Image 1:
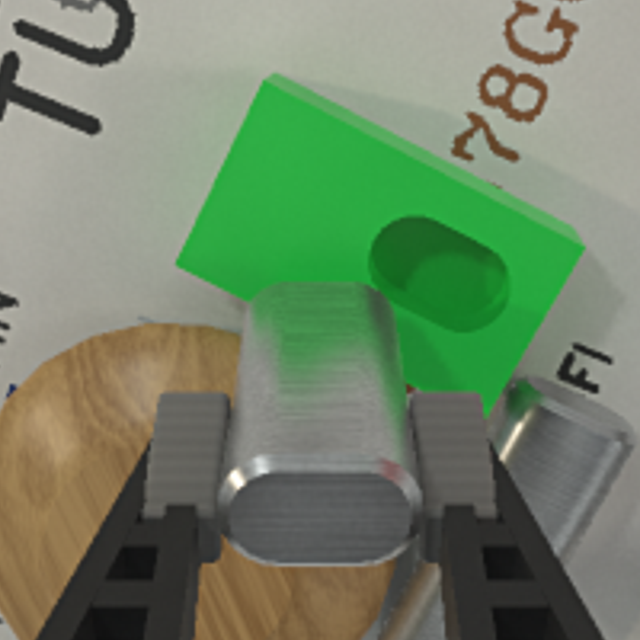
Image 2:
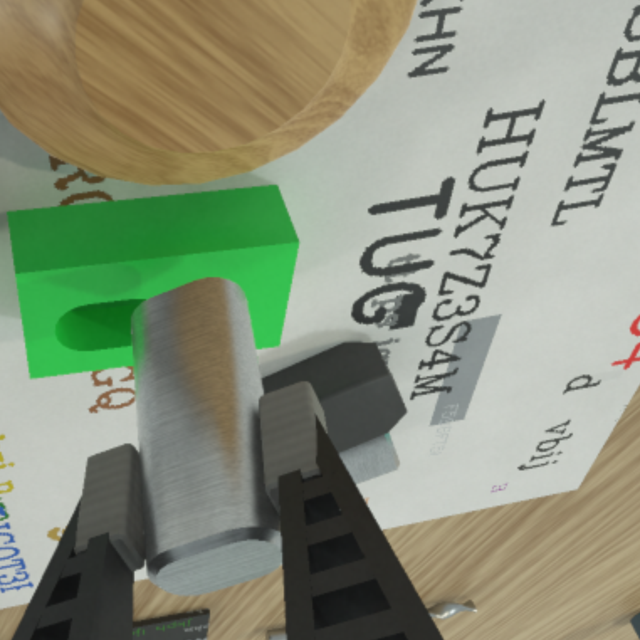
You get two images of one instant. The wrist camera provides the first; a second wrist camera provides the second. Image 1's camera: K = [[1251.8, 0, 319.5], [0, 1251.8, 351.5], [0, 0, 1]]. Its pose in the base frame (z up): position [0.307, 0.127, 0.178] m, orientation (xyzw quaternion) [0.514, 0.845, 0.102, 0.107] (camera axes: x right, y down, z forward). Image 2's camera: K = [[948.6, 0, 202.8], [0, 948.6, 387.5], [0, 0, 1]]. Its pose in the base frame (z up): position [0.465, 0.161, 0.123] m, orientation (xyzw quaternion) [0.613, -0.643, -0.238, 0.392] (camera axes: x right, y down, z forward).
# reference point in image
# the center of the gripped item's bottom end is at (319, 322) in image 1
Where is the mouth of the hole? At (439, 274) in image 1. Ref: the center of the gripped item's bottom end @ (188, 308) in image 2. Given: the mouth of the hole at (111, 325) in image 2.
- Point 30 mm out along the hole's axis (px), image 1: (443, 335)
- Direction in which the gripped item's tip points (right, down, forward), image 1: [0.00, -0.40, 0.92]
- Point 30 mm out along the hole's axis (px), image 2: (141, 469)
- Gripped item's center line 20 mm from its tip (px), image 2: (199, 401)
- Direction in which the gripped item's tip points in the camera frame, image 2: [-0.09, -0.75, 0.65]
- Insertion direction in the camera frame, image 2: [-0.21, -0.79, 0.58]
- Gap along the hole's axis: 7.9 mm
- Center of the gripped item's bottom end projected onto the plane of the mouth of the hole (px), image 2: (178, 273)
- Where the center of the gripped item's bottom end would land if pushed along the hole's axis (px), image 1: (324, 307)
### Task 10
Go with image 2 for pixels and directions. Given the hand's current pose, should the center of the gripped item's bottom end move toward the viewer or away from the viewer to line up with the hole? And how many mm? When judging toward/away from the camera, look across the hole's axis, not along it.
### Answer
Away, 9.1 mm
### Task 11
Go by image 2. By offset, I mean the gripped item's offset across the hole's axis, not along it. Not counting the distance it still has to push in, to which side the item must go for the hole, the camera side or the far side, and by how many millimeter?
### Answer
To the far side, 9.1 mm.
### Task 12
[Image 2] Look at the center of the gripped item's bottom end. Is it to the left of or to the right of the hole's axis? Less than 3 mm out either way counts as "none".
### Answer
Right
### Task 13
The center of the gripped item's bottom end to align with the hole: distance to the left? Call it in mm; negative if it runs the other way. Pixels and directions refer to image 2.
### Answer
13.2
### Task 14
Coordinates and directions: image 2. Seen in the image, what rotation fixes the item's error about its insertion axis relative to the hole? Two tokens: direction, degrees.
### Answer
clockwise 26
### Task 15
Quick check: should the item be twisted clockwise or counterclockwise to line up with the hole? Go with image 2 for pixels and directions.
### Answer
clockwise
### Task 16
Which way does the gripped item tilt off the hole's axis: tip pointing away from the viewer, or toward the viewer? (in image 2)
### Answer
Away
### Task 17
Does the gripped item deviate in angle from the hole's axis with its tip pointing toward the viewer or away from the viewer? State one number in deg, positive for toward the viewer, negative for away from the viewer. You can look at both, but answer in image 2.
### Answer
-5
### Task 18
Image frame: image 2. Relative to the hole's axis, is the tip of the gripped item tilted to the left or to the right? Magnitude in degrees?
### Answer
Right, 6°
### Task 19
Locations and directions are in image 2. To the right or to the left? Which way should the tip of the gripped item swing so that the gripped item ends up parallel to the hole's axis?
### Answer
Left
